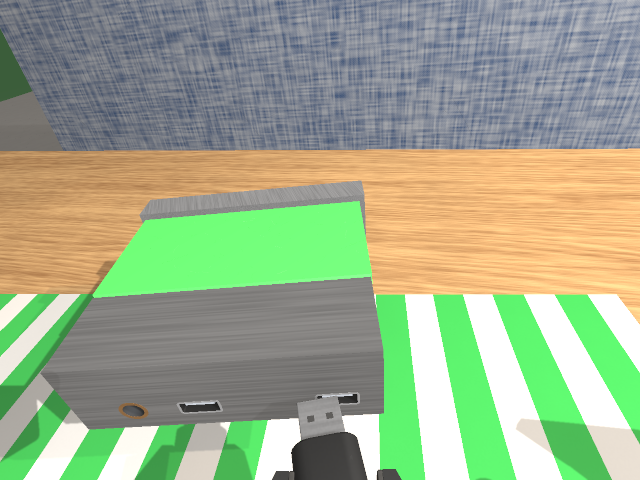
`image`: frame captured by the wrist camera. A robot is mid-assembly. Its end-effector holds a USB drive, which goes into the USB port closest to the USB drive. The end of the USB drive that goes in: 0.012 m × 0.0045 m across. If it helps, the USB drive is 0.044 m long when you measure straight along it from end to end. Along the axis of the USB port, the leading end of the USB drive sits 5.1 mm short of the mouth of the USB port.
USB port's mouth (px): [337, 399]
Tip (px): [317, 402]
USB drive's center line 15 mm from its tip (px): [326, 455]
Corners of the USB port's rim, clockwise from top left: [316, 395], [357, 393], [357, 402], [318, 404]
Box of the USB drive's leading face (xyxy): [296, 394, 337, 410]
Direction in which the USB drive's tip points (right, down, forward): [-0.16, -0.55, 0.82]
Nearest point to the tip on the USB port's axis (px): [338, 414]
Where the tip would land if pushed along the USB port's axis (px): [317, 387]
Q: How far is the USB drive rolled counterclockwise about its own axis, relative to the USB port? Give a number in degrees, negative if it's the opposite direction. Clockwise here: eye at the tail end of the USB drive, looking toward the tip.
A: -4
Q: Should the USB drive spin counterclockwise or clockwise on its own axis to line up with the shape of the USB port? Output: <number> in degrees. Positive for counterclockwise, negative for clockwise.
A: 4
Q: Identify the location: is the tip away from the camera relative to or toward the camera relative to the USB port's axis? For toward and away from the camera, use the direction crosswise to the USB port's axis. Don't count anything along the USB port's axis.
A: Toward
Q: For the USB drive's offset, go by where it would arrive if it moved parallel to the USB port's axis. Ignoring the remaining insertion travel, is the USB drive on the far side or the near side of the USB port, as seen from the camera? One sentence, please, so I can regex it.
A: It is on the near side.
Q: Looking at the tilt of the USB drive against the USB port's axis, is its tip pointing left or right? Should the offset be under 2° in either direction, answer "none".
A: Left
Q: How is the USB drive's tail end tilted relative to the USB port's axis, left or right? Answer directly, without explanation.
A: Right
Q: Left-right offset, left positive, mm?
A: 6 mm
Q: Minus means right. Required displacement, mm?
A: -6 mm
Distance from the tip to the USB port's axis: 9 mm
